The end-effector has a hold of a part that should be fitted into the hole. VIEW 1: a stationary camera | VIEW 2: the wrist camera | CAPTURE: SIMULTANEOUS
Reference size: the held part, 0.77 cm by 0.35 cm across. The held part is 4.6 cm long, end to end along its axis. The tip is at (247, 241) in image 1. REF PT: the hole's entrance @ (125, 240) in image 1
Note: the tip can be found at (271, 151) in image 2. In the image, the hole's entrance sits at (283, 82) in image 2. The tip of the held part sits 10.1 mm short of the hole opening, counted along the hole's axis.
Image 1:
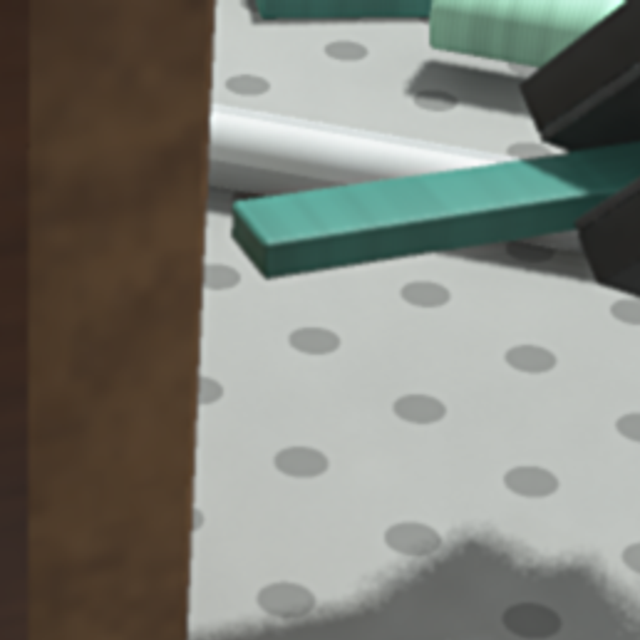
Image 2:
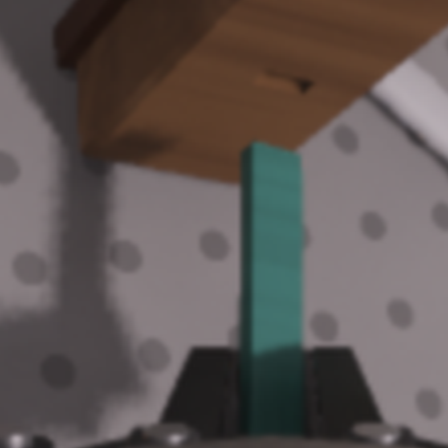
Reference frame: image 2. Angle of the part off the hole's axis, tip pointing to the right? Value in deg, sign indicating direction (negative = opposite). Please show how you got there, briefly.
Tip at (271, 151)
30 mm back along its center line: (271, 366)
If it were straight, that would be at (283, 367)
The difference has a component of 11.8 px to the left
At about 7.95 px/mm, that's 11.8 / 7.95 = 1.5 mm
Its back end leans asin(1.5 / 30) = 3° that way, so its tip points to the right
Answer: 3
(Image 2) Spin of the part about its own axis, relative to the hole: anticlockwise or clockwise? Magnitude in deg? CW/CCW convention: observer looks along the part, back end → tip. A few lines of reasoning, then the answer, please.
Across its tip, its midline runs from (246, 144) to (296, 158)
Matched to the hole, that would run from (245, 145) to (296, 158)
So it's rolled about 1° clockwise
Answer: Clockwise, 1 degree
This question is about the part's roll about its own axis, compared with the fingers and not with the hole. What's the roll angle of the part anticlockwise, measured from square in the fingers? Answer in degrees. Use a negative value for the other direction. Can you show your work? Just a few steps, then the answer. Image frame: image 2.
Across its tip, its midline runs from (246, 144) to (296, 158)
Square in the fingers, that would run from (242, 151) to (300, 151)
So it's rolled about 31° clockwise
Answer: -31
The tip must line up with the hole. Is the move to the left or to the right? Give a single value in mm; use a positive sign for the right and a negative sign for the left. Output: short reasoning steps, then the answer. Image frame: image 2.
Tip at (271, 151), hole at (283, 82)
Gap along the axis ≈ 10.1 mm
Pushed straight in, it lands at (267, 83)
Its miss has a component of 16.3 px to the left
Scale that way ≈ 7.46 px/mm
Offset = 16.3 / 7.46 = 2.2 mm
Answer: 2.2
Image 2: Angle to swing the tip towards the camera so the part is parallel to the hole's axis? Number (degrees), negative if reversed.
2
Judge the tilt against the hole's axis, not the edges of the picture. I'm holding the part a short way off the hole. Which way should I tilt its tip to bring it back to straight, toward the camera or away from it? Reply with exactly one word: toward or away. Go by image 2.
toward
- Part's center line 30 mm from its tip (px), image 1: (568, 191)
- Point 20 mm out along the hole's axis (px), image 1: (343, 200)
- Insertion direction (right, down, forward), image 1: [-0.90, 0.23, -0.37]
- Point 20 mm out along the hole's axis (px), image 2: (292, 220)
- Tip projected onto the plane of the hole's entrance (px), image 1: (135, 262)
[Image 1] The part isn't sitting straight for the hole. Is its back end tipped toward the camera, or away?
Toward
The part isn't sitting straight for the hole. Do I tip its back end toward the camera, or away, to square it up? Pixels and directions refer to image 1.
Away
